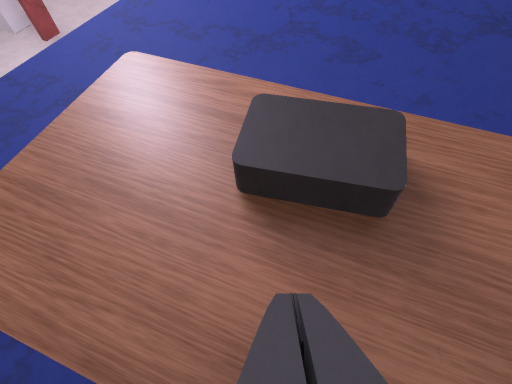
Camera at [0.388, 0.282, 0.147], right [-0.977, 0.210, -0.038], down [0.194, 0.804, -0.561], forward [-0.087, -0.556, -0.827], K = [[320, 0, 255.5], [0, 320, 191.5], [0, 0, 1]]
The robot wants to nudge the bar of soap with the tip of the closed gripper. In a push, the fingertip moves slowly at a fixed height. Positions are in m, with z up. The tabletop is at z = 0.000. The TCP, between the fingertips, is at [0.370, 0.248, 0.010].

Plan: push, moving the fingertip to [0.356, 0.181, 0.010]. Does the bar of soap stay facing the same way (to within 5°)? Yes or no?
No

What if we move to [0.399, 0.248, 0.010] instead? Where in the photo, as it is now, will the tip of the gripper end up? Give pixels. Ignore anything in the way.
[225, 318]

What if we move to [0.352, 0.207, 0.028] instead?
[309, 190]

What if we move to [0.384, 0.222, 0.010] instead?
[248, 253]

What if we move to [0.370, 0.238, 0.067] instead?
[294, 213]

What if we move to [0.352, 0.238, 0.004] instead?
[324, 276]
